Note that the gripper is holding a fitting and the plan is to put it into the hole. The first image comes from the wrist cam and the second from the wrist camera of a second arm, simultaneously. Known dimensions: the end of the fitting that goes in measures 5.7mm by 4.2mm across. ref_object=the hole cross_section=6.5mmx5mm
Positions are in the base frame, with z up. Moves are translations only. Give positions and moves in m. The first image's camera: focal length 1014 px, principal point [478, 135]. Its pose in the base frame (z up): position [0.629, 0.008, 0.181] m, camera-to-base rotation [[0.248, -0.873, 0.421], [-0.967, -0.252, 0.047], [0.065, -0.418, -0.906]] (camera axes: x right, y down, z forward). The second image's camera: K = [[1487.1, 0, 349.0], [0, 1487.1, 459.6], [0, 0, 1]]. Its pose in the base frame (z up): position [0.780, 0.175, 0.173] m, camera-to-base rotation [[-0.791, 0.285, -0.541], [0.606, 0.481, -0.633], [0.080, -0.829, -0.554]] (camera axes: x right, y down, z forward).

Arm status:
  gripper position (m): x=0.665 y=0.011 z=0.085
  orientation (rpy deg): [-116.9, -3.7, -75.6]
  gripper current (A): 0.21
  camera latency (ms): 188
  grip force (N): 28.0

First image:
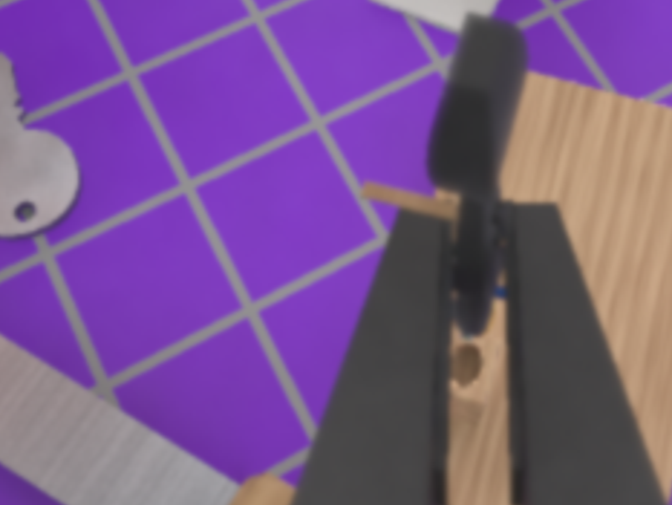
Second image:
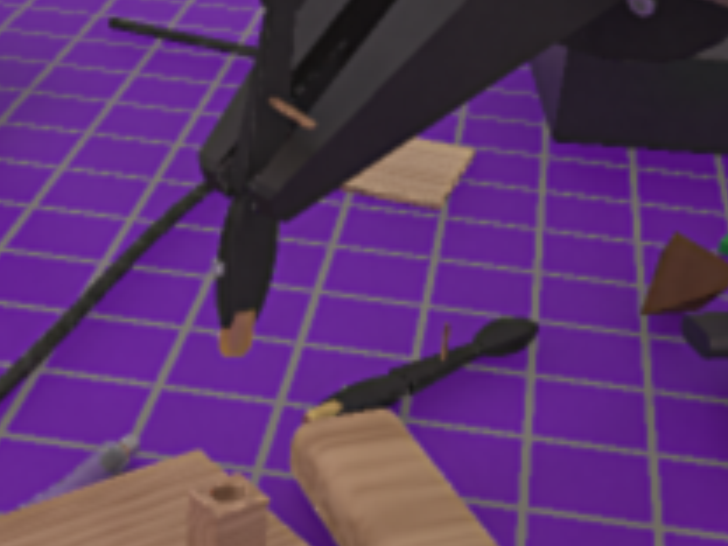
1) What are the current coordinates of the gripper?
x=0.665 y=0.011 z=0.085

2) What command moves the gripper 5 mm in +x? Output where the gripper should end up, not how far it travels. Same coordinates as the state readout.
x=0.670 y=0.011 z=0.085
